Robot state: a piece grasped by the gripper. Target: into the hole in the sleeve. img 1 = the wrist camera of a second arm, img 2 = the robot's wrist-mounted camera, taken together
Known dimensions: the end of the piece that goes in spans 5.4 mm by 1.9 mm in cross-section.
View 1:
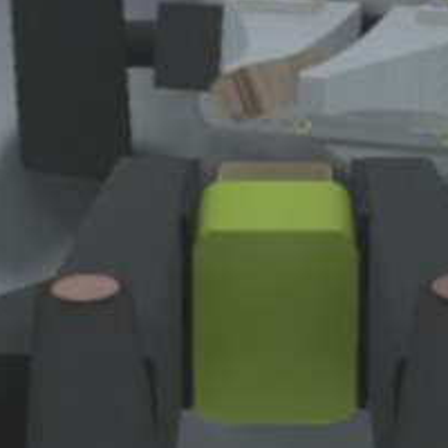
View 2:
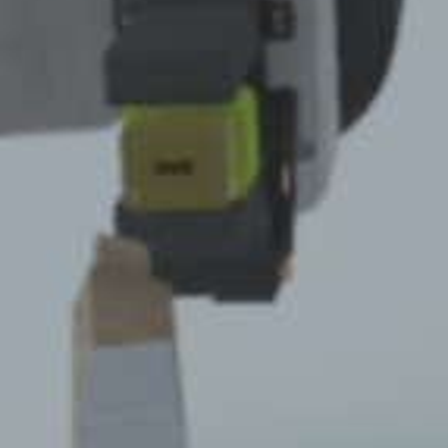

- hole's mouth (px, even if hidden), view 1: x=275, y=231
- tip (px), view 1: x=221, y=100
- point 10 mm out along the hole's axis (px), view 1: x=275, y=199
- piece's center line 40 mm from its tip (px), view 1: x=288, y=81
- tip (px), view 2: x=119, y=245
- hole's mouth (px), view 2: x=174, y=168
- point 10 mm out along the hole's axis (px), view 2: x=163, y=185
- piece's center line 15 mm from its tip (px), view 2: x=123, y=328
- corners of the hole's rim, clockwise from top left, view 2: x=153, y=161, x=193, y=160, x=194, y=175, x=154, y=176
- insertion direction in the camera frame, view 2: [0.18, -0.20, 0.96]
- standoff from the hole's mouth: 69.6 mm
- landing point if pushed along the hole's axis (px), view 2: x=208, y=110
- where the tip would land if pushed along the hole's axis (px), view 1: x=198, y=278
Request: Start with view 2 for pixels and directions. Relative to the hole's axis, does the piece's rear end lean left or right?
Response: right
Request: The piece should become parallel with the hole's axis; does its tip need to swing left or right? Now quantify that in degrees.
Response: right, 11°
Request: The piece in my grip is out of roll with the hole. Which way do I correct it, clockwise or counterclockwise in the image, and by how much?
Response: Counterclockwise, by 24°.
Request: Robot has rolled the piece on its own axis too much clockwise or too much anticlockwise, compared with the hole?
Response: clockwise
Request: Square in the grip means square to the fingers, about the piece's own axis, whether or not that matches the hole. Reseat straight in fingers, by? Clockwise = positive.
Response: -26°
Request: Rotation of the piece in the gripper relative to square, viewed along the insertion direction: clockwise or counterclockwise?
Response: Clockwise
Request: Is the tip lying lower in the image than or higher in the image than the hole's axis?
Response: higher
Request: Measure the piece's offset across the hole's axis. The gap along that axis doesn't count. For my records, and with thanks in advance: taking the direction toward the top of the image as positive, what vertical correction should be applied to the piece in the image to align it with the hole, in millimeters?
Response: -8.2 mm
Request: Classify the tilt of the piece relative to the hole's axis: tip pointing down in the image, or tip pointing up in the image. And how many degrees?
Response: up, 14°
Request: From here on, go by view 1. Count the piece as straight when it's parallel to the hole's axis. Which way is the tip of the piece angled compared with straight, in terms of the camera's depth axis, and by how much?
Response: Toward the camera, 9°
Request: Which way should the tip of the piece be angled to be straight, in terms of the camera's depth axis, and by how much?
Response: Away from the camera, 9°
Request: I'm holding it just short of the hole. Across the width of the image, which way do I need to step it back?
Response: To the right.
